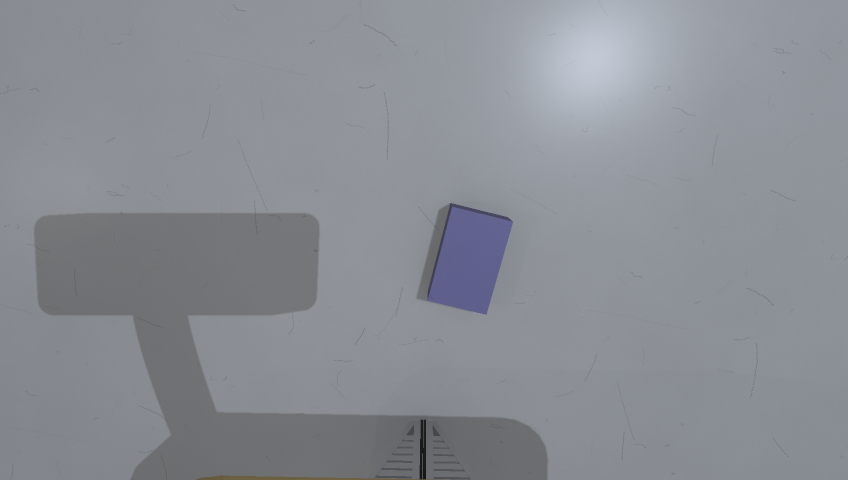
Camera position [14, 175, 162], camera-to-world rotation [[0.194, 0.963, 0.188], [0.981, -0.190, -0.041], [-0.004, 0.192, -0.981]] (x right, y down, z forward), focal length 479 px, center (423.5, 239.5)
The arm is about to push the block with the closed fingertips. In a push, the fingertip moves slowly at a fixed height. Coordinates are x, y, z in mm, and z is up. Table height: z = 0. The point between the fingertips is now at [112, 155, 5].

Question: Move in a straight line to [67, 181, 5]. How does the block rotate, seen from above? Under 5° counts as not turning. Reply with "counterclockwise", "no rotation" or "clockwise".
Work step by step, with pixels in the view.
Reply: The push goes from [423, 427] to [473, 298].
In the view, it goes mostly up.
The center of mass is at [468, 258].
The push's line passes right of the center of mass.
Pushing up, right of the center of mass, turns it counterclockwise.
Answer: counterclockwise
